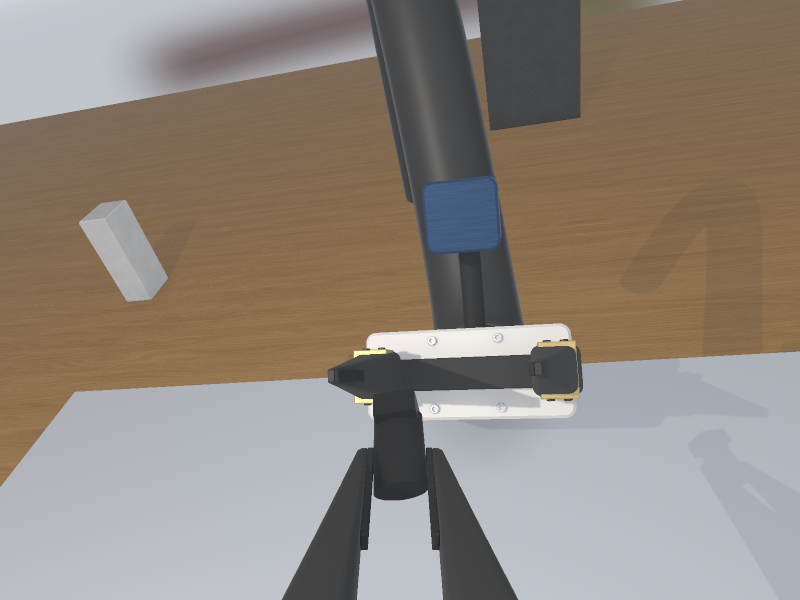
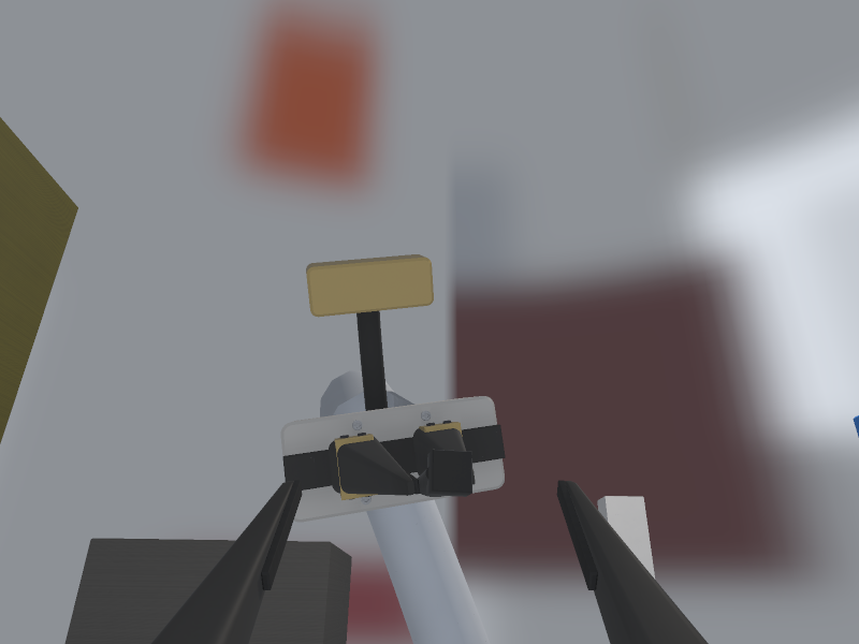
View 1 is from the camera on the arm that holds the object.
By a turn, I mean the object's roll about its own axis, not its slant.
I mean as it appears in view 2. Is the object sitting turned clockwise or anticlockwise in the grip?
Clockwise
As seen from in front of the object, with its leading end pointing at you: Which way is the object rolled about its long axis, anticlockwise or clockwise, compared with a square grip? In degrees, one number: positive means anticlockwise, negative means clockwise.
-11
